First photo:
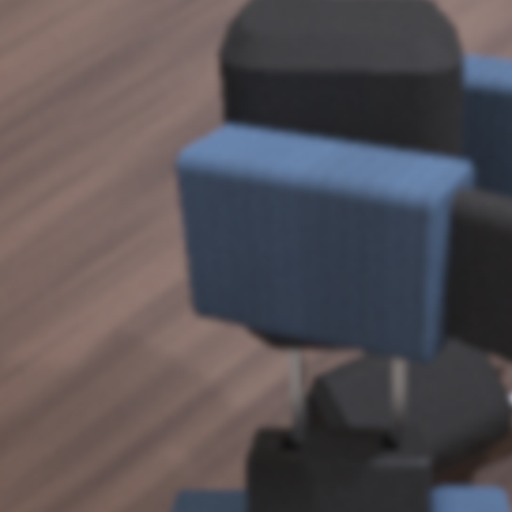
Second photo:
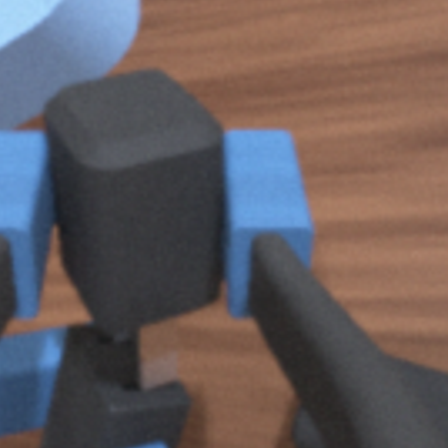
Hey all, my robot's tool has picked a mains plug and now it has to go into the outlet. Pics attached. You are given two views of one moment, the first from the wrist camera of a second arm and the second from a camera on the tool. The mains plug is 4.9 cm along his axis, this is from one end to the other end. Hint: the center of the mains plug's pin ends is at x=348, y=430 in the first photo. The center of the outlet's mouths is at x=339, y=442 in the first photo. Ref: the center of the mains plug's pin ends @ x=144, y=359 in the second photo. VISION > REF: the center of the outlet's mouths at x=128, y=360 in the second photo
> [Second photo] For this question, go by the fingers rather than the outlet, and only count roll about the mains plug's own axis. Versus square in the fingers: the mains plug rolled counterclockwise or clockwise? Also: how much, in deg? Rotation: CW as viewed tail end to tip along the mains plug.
counterclockwise, 24 deg

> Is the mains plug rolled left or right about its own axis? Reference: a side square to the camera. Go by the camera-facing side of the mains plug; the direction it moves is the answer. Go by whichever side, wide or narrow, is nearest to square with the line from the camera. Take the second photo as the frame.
right

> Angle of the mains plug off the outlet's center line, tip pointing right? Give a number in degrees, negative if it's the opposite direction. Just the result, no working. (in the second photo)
14

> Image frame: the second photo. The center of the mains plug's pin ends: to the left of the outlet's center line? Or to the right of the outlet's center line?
right

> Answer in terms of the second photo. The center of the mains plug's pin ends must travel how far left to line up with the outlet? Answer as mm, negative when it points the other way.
2.6

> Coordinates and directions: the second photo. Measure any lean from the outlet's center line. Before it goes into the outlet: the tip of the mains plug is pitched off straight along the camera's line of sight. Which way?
Away from the lens

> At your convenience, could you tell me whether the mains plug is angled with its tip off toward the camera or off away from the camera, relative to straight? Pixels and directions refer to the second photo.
Away

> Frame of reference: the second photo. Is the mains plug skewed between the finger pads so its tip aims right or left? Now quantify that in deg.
right, 1 deg
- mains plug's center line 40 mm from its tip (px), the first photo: x=343, y=109
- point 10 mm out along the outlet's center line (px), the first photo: x=337, y=365
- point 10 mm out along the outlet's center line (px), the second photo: x=141, y=312
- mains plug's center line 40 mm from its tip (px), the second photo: x=133, y=159
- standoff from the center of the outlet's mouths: 0.9 mm
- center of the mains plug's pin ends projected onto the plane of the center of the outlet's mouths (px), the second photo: x=143, y=363
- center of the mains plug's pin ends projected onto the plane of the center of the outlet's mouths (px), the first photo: x=348, y=437
